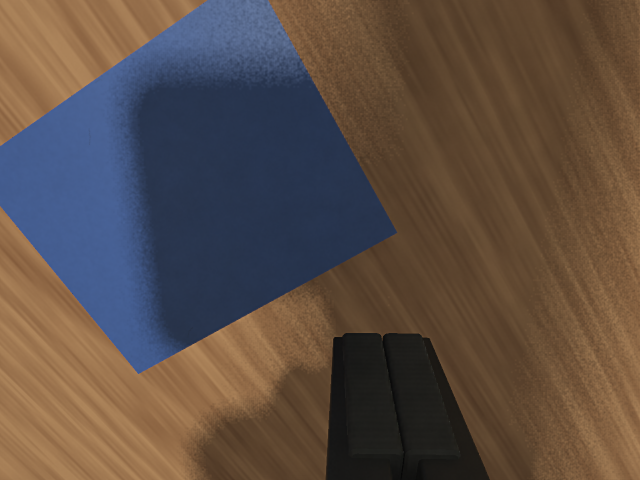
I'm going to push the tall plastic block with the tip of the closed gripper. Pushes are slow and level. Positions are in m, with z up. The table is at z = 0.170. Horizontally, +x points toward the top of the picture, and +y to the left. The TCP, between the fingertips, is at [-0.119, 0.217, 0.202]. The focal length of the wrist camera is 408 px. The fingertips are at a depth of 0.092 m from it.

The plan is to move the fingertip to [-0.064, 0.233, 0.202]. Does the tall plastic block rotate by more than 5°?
Yes.

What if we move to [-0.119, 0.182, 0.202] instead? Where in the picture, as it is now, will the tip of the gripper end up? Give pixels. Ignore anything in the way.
[536, 361]

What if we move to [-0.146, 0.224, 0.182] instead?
[343, 401]

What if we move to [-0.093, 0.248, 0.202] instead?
[235, 249]

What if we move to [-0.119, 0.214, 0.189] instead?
[383, 328]

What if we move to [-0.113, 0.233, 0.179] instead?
[311, 293]
